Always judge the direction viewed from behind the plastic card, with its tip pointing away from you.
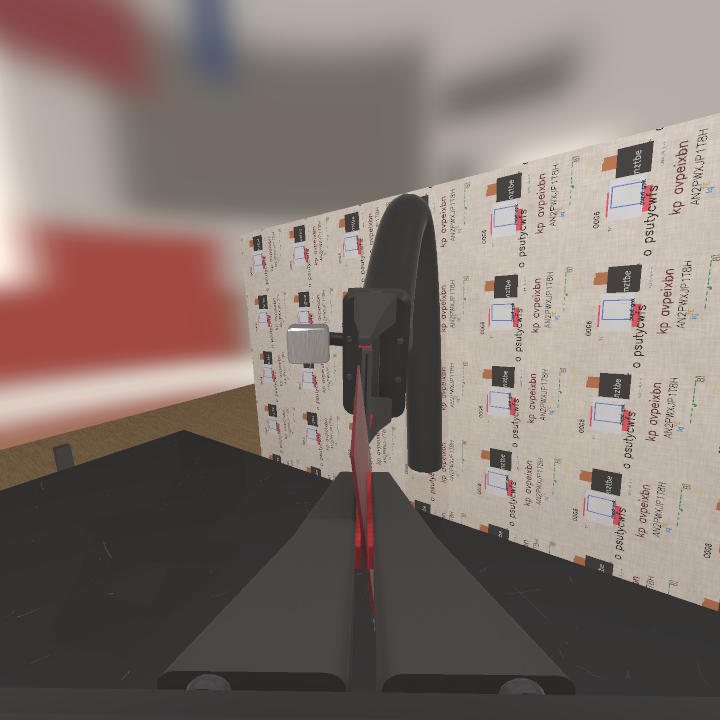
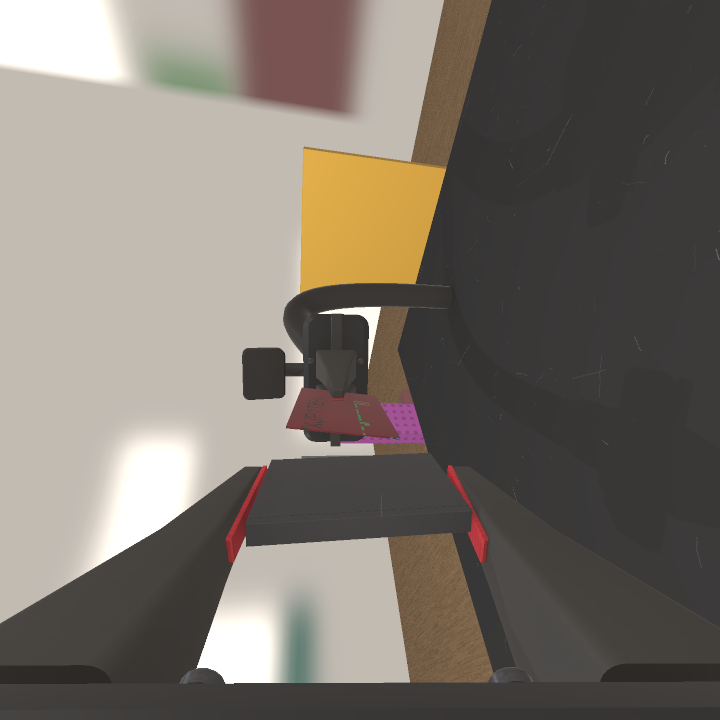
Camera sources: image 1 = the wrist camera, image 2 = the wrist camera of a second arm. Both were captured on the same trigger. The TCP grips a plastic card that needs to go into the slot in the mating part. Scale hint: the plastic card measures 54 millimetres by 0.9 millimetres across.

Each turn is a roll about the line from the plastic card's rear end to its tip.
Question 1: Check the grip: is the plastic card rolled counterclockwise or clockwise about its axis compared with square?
Counterclockwise
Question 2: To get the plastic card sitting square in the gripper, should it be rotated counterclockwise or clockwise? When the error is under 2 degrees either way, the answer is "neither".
Clockwise
